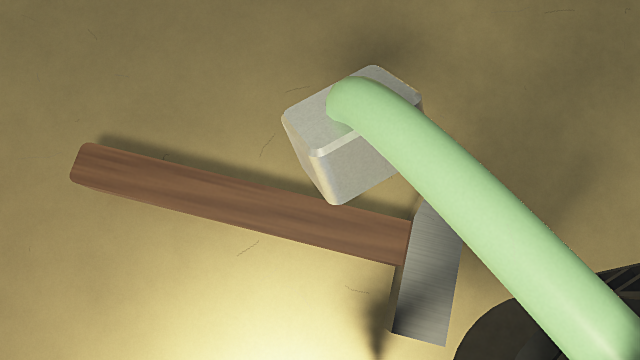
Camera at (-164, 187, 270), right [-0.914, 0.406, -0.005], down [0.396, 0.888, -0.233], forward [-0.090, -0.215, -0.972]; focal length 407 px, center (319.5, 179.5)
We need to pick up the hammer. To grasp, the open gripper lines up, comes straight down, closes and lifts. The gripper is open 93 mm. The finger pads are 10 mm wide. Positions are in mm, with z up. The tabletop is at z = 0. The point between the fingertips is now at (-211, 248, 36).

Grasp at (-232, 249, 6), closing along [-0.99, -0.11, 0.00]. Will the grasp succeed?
No
